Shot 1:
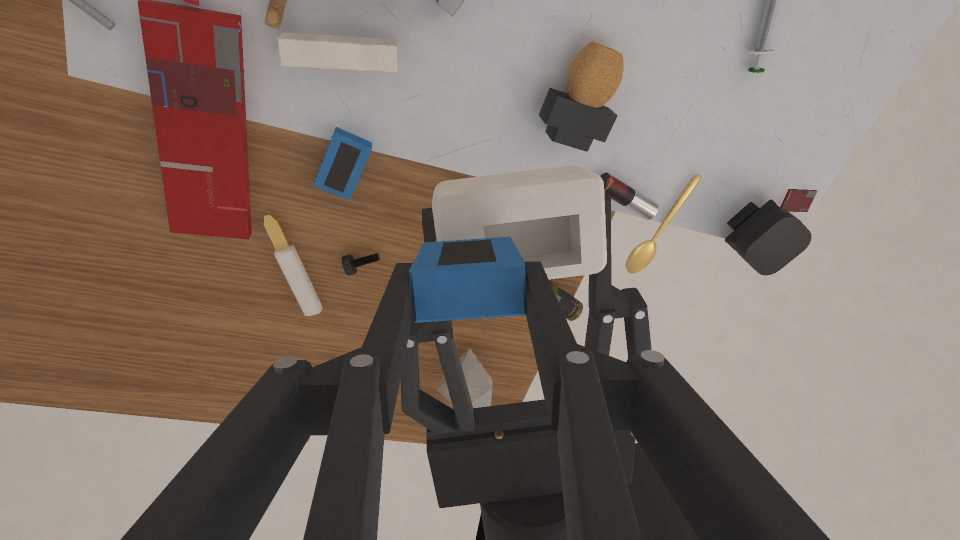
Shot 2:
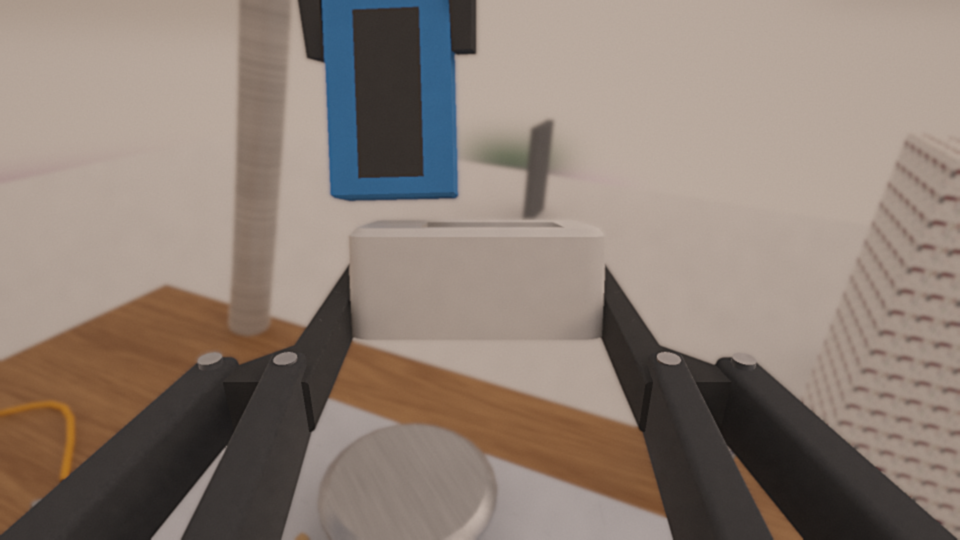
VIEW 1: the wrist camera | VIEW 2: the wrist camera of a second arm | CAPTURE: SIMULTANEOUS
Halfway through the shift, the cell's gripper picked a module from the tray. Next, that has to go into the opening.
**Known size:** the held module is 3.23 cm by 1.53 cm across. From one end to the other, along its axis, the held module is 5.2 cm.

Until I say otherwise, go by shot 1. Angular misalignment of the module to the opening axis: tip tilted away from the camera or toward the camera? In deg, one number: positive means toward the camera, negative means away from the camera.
-5
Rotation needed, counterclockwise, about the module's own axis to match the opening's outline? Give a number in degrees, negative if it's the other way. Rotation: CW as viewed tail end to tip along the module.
+3
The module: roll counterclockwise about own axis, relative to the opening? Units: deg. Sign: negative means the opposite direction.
-3
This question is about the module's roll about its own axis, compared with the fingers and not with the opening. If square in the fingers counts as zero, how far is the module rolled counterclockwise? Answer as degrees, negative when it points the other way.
+3
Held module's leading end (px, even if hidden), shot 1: (468, 259)
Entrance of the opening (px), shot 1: (533, 245)
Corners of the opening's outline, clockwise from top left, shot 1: (483, 225), (579, 214), (581, 263), (488, 275)
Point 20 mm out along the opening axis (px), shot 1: (541, 258)
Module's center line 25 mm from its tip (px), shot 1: (468, 273)
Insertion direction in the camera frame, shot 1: [-0.05, -0.30, 0.95]
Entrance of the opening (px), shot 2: (491, 224)
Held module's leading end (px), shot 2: (397, 199)
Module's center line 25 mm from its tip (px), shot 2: (394, 105)
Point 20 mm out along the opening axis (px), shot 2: (491, 150)
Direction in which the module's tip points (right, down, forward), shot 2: [0.02, 1.00, 0.07]
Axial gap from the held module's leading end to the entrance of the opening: 7.0 mm
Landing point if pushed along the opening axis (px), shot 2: (398, 224)
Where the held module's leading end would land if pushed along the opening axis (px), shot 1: (467, 254)
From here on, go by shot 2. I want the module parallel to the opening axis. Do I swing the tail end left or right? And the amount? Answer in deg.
1 degree right
